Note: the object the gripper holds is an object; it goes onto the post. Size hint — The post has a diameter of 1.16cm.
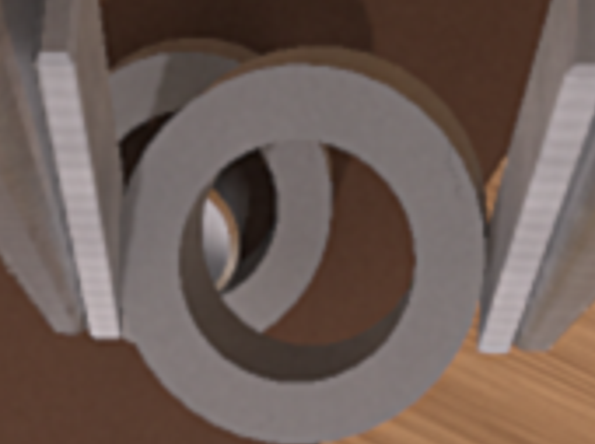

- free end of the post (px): [171, 246]
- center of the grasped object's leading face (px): [311, 234]
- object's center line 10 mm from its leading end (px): [295, 265]
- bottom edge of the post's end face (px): [170, 305]
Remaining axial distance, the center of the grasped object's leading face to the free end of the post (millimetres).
Hard to tell from nearly end-on: probably 8 to 23 mm. A side view would help.
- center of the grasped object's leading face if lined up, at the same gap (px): [161, 276]
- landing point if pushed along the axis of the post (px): [313, 206]
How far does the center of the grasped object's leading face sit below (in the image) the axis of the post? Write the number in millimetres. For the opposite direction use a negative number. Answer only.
-3.7
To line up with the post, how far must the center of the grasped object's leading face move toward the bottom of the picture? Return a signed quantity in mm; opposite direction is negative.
3.7
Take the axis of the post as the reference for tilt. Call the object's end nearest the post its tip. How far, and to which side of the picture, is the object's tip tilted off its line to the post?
6° to the right
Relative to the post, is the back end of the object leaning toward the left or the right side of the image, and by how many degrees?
Toward the left side, 6 degrees
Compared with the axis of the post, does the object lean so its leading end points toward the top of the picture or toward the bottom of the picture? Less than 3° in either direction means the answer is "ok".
ok
